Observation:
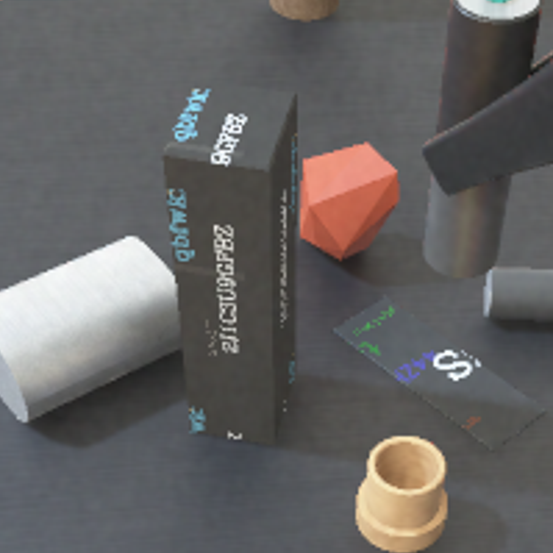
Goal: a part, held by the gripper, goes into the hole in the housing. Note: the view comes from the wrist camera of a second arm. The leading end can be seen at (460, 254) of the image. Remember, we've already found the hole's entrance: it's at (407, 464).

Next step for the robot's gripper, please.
Shift the part 5 mm left and 3 mm to the far side. Then guide it straight in.
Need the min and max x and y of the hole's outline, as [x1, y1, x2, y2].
[375, 440, 438, 488]
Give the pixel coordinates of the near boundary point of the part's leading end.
(457, 279)
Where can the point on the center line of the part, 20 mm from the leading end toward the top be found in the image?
(473, 163)
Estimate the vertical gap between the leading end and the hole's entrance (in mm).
65 mm
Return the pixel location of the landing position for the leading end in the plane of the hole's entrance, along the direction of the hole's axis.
(426, 476)
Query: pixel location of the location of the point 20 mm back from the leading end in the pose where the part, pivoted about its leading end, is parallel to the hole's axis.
(474, 162)
